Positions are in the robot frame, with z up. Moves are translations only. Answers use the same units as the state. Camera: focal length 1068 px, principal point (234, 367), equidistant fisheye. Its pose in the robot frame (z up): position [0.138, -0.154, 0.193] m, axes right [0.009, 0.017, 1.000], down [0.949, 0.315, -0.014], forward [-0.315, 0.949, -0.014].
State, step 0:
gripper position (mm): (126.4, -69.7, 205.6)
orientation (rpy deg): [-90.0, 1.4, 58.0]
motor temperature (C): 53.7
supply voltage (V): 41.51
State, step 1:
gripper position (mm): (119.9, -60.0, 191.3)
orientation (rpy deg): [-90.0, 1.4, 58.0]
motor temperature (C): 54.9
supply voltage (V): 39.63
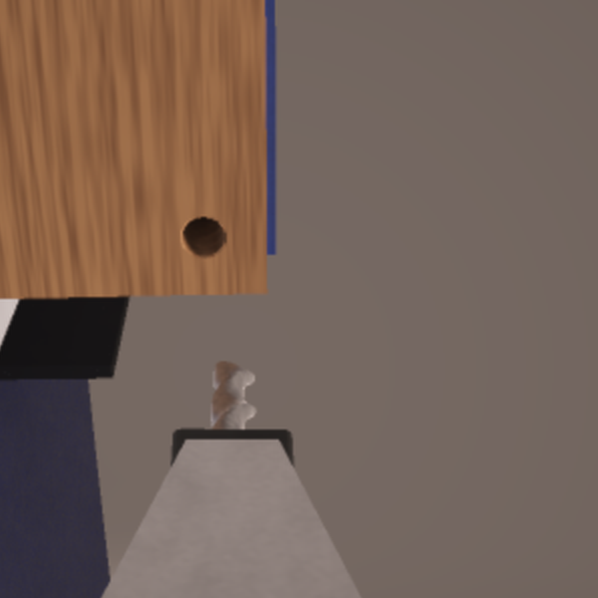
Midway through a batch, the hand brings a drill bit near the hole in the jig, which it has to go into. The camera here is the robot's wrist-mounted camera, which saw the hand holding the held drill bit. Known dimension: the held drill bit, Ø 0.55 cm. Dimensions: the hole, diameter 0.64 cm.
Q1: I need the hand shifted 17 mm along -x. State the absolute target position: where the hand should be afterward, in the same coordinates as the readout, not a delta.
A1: (102.9, -60.0, 191.3)
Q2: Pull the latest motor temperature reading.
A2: 54.9 C
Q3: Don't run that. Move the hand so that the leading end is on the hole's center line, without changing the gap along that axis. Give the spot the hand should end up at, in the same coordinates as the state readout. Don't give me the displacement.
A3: (113.1, -68.2, 186.9)
